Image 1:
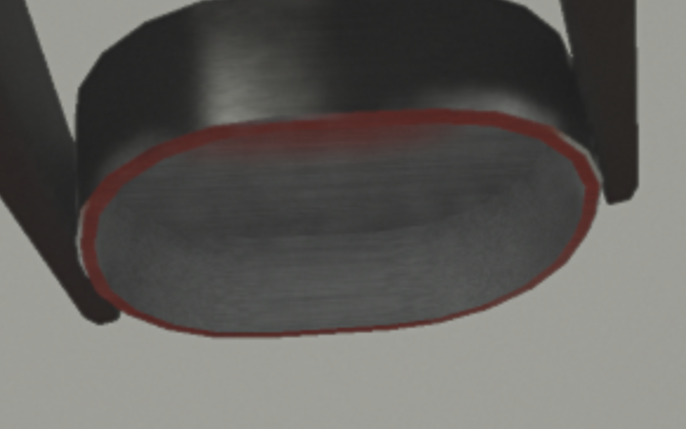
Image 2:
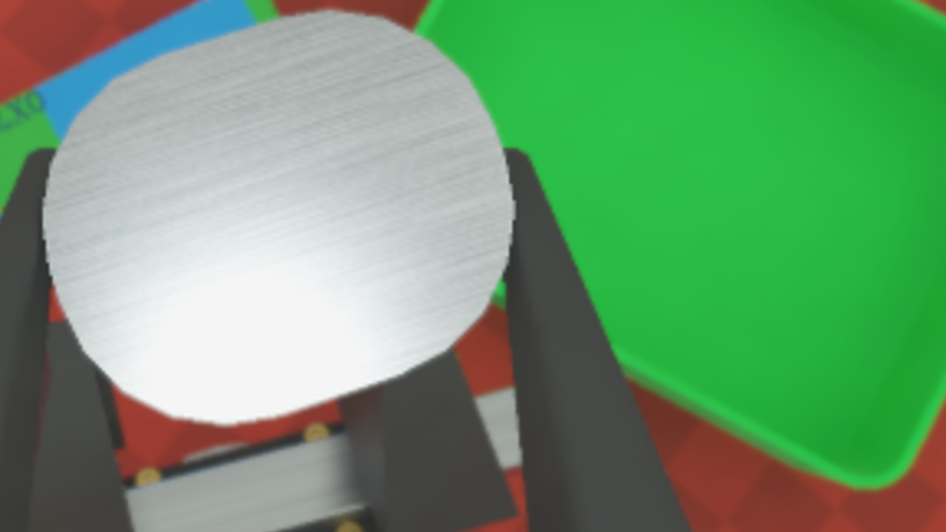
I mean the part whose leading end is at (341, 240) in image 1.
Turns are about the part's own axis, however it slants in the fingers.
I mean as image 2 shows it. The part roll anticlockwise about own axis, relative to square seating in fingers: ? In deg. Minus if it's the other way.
18

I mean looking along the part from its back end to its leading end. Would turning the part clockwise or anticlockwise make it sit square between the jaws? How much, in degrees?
18° clockwise

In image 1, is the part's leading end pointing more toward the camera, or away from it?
toward
